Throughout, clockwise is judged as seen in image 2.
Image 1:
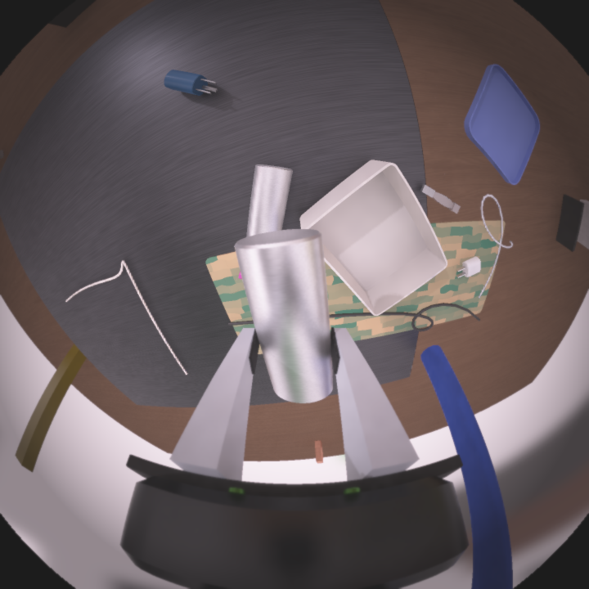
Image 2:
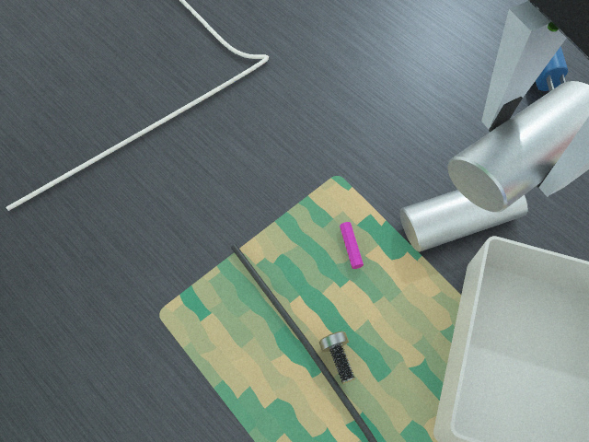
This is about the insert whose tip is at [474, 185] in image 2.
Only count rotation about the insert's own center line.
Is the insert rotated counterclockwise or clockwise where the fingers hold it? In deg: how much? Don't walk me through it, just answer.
11 degrees counterclockwise

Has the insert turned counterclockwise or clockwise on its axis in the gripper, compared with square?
Counterclockwise

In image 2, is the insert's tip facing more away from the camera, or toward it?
Toward
